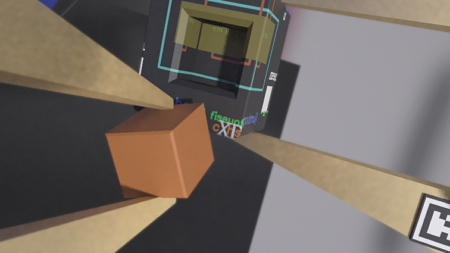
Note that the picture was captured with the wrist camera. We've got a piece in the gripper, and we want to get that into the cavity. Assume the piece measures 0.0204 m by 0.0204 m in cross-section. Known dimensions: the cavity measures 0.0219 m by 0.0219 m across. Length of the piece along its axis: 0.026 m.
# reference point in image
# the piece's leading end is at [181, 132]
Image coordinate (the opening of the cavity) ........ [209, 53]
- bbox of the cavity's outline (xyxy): [174, 14, 246, 92]
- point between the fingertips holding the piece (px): [169, 150]
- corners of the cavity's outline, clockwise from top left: [186, 14], [246, 26], [232, 92], [174, 78]
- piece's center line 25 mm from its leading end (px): [147, 165]
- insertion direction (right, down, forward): [0.28, -0.12, 0.95]
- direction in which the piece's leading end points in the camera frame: [0.24, -0.40, 0.89]
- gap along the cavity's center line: 5.6 mm
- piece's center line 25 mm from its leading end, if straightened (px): [141, 140]
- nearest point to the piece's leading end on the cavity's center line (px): [202, 51]
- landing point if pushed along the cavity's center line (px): [188, 131]
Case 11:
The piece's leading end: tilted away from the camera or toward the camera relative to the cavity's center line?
away
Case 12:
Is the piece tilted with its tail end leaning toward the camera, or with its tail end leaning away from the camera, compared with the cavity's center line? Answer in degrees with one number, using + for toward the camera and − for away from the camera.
2
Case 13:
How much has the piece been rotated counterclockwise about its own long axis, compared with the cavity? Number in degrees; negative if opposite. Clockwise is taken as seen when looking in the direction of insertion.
17
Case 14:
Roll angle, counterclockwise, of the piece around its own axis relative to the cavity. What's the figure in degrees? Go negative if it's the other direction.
17
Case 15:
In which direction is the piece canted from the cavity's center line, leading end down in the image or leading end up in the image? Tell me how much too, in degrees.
up, 16°
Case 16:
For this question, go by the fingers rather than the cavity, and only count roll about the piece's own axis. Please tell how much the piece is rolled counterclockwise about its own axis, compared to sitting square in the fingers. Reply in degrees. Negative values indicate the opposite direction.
0
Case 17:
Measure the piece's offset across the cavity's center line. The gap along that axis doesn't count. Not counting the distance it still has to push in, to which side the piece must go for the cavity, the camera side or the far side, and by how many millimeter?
To the camera side, 7.2 mm.
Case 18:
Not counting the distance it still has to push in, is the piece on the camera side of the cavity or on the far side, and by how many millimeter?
On the far side, 7.2 mm.
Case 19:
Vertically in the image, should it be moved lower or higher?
Higher
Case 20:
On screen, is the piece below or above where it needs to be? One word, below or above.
below
